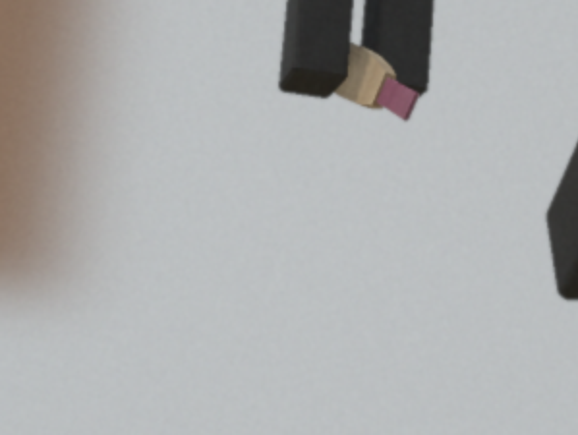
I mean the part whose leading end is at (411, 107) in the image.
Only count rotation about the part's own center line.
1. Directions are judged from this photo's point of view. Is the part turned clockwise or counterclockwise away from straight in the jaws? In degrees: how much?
13 degrees clockwise
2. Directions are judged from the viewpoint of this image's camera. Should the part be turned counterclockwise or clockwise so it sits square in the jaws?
Counterclockwise
